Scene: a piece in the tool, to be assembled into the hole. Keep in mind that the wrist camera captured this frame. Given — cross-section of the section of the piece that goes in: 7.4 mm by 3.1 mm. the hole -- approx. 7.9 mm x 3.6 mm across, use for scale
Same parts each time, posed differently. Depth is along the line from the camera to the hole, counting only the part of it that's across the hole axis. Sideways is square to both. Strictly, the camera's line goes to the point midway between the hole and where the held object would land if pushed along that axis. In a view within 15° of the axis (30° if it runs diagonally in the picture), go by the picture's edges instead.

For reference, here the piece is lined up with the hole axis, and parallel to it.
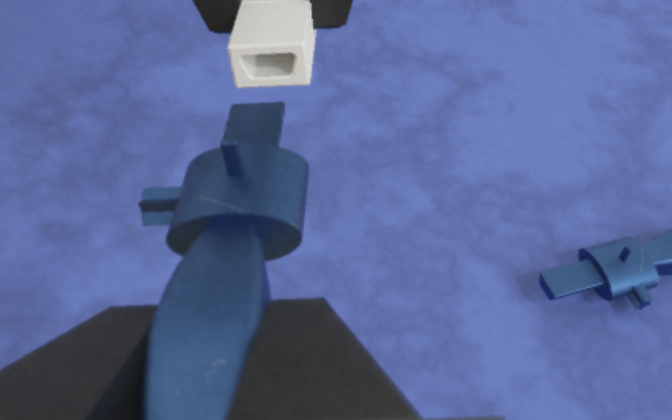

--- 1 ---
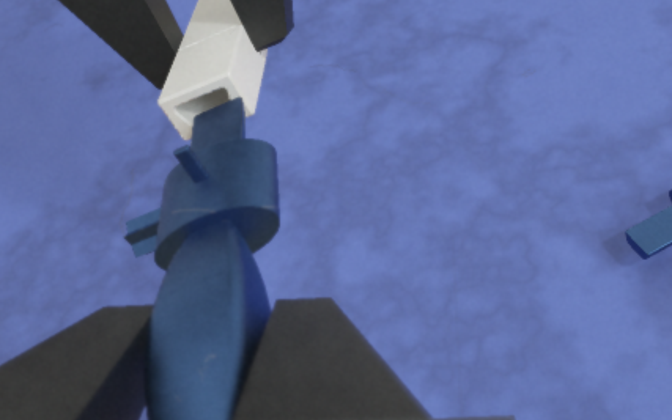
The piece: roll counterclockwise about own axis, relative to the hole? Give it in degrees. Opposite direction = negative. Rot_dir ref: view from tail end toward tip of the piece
-1

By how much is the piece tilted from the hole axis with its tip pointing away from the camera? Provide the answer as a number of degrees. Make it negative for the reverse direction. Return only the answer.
+3
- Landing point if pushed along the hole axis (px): (223, 111)

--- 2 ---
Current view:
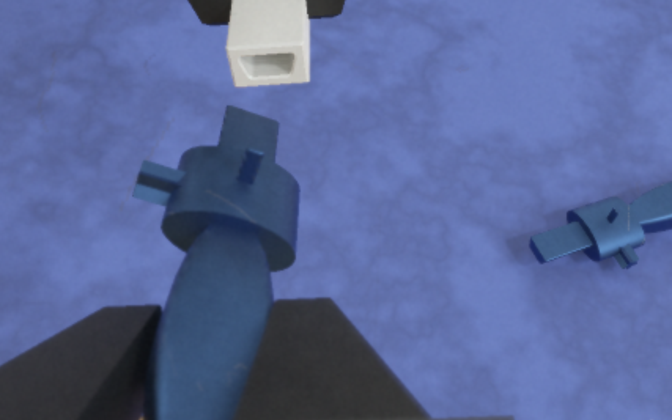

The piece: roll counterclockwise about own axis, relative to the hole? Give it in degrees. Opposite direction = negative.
-25

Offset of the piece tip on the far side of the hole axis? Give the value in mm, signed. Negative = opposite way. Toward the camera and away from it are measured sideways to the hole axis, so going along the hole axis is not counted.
+1.1

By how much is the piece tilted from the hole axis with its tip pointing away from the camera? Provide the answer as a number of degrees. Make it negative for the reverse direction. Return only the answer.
+8
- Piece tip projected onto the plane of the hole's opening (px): (254, 71)

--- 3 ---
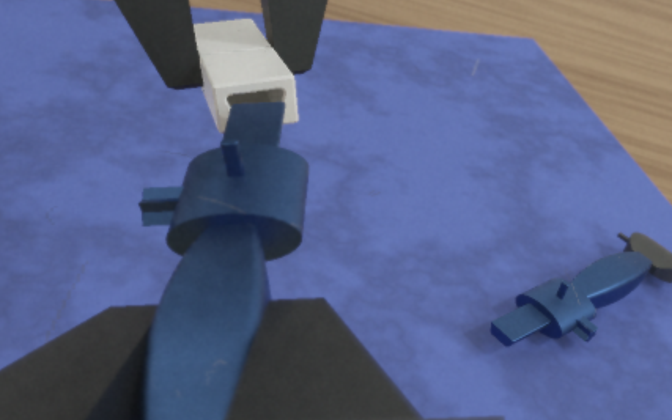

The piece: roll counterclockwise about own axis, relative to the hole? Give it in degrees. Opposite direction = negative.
+3

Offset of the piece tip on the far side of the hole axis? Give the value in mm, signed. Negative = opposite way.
+0.1

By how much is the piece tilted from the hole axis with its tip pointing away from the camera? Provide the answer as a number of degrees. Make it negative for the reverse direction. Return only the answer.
-3
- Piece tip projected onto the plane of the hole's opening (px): (256, 106)

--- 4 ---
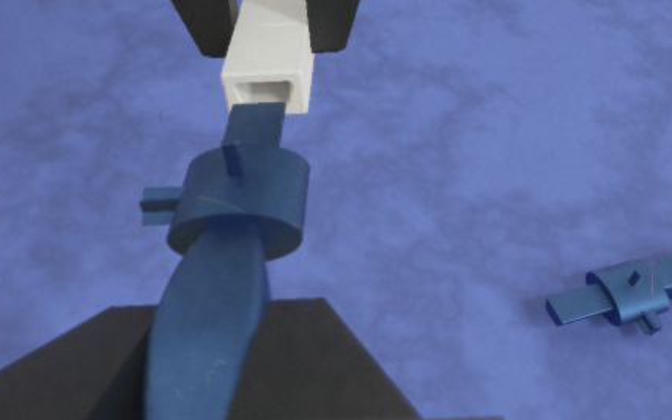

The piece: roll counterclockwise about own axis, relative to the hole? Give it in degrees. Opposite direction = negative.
0

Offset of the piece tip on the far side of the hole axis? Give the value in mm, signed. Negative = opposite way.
-0.1

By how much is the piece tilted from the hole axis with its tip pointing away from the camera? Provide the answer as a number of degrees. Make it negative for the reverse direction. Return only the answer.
0
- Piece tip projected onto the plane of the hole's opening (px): (264, 94)

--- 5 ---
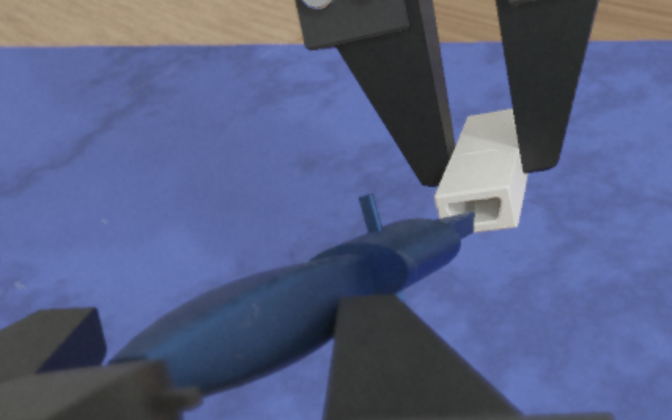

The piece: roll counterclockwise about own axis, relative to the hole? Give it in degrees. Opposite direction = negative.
+8

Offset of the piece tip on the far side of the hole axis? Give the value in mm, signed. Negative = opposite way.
0.0

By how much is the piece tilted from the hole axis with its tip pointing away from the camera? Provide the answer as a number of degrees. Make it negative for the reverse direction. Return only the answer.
+9
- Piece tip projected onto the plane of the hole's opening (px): (460, 207)

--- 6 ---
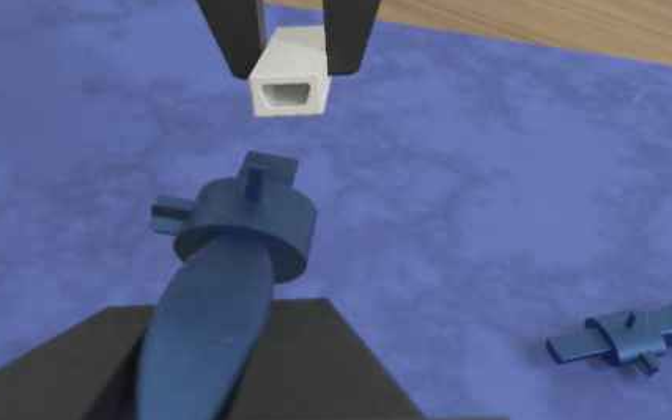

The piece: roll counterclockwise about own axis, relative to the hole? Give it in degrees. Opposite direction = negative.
-13

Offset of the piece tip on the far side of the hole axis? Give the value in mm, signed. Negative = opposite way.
+3.6

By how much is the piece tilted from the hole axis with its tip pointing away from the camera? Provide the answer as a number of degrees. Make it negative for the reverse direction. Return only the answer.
0
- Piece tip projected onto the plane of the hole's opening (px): (288, 119)

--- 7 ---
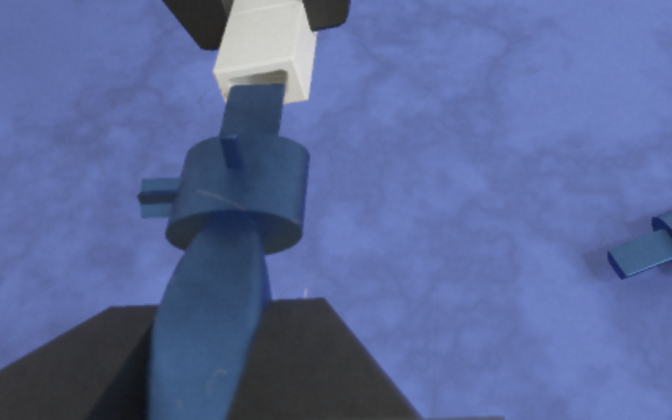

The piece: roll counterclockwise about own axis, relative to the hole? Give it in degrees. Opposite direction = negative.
-9

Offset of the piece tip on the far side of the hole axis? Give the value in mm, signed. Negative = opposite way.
+0.1

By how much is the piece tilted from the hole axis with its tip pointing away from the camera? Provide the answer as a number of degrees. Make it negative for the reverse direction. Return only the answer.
0
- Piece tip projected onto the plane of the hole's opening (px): (260, 87)
